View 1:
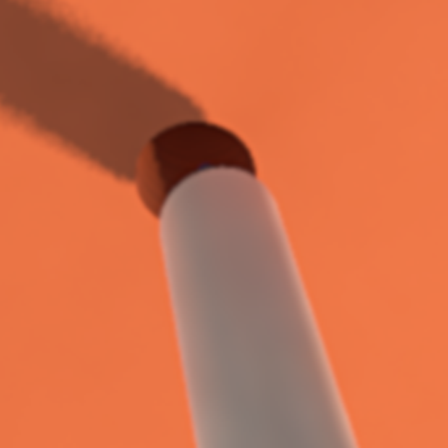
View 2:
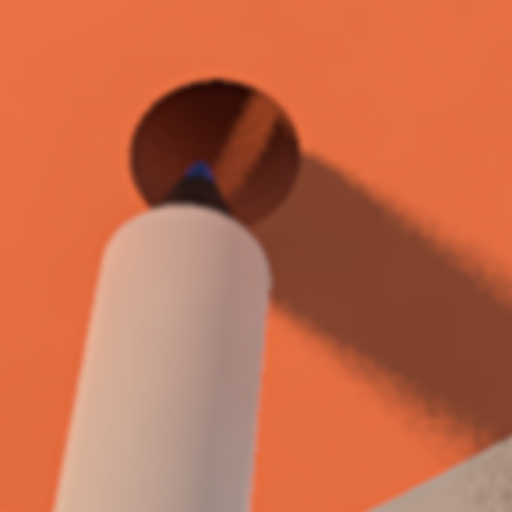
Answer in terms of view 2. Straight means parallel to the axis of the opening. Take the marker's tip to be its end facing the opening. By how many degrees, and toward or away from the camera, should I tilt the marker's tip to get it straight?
5 degrees, away from the camera.
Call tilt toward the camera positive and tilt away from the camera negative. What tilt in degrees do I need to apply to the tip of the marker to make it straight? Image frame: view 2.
-5°
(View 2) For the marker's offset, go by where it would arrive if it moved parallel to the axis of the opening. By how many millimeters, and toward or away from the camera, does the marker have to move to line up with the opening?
1 mm toward the camera.
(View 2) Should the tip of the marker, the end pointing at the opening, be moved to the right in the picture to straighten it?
No
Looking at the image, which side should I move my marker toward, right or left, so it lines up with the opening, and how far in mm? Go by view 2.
Right, 1 mm
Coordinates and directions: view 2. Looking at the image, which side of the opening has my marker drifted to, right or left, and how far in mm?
Left, 1 mm
